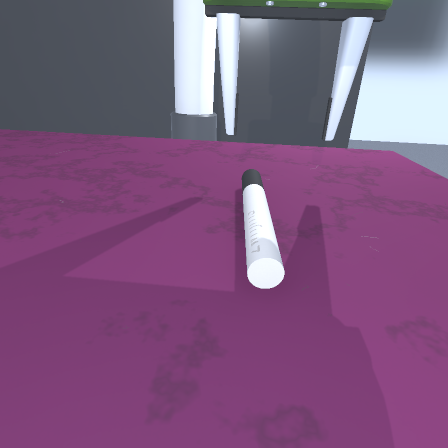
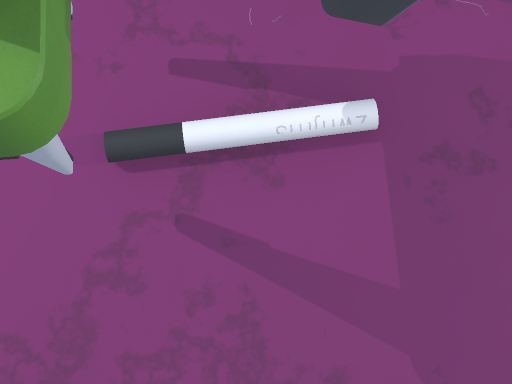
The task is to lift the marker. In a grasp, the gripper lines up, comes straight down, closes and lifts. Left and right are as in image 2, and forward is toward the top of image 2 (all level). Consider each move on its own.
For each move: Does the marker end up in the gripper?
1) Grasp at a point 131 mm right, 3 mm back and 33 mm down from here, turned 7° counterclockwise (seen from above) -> Yes.
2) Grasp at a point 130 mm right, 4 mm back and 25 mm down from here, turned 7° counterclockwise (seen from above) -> No.
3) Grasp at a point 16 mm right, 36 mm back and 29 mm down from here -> No.
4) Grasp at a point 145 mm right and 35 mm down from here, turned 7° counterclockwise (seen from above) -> Yes.
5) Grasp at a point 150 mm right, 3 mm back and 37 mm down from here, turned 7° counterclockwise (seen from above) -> Yes.
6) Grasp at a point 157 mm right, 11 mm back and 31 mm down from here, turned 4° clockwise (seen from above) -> No.
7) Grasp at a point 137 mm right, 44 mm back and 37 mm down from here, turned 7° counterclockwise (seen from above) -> No.
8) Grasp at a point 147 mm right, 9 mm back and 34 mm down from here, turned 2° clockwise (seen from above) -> Yes.
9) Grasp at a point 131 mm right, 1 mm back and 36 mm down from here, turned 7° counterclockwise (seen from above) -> Yes.
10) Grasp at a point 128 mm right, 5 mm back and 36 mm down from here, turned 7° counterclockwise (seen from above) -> Yes.
